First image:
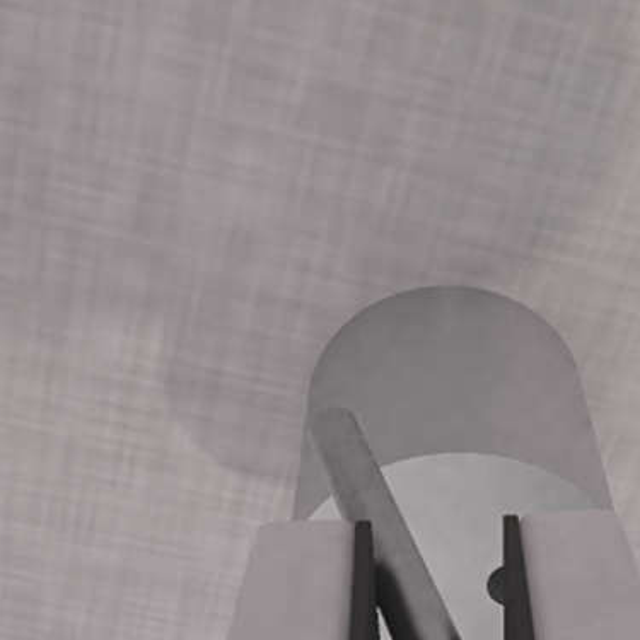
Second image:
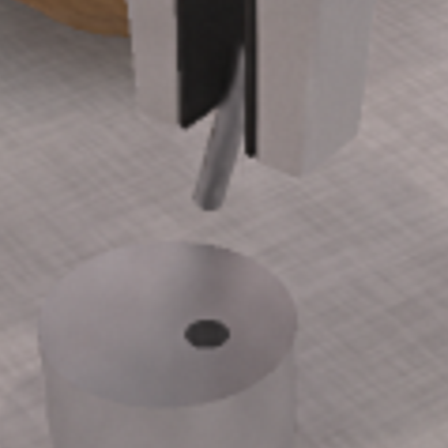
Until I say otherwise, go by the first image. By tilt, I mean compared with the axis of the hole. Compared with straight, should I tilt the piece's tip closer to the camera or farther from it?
Farther from the camera.
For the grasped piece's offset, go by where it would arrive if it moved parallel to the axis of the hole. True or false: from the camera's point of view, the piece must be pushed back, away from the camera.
True
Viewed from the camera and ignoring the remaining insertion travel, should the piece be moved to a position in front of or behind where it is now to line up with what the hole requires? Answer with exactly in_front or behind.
behind
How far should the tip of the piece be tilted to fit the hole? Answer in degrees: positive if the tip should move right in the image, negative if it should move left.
+18°
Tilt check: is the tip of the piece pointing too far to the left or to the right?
left
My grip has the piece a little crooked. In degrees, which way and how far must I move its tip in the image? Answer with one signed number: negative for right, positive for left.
-18°
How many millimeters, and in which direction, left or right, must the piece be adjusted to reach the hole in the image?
16 mm, right
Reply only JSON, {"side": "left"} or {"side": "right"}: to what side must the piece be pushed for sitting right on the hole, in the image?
{"side": "right"}
